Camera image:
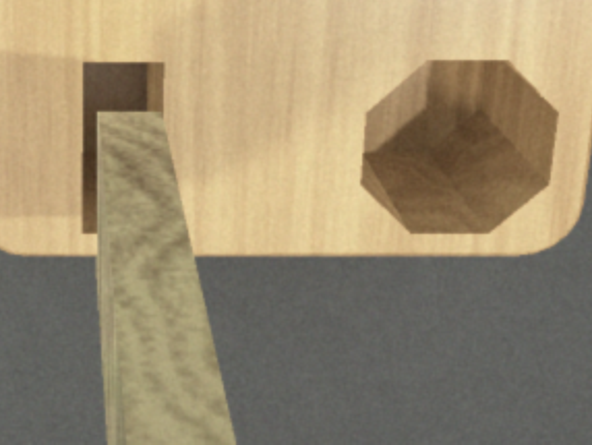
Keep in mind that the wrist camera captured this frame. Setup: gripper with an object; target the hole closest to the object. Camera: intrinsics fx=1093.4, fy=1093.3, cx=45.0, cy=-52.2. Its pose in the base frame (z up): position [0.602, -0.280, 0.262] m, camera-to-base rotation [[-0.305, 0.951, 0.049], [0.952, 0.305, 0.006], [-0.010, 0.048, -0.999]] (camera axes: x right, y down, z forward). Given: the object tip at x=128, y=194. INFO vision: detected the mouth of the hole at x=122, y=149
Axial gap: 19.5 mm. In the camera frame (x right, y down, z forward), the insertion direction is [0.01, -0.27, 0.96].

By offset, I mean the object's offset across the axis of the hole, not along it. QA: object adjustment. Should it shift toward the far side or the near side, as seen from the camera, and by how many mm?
Far side, 1.5 mm
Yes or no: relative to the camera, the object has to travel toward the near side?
No
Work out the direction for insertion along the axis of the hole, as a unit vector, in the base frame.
[-0.21, -0.07, -0.97]
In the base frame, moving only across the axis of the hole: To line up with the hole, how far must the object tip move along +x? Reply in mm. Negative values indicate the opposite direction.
1.3
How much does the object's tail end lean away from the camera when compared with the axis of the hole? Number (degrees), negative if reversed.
0.0
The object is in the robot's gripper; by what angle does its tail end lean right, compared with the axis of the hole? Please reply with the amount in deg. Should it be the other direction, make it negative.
-0.1
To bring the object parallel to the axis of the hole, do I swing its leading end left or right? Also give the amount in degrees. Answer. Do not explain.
Left, 0.1°
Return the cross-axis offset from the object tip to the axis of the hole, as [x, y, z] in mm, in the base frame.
[1.3, 0.6, -0.3]
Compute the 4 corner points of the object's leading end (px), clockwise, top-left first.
x=97, y=110, x=161, y=110, x=157, y=274, x=96, y=274
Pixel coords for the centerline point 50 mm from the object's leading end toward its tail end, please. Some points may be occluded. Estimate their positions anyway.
x=154, y=395
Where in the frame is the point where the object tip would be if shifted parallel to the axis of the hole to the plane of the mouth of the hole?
x=121, y=142
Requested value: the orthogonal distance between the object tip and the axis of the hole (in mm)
1.5 mm
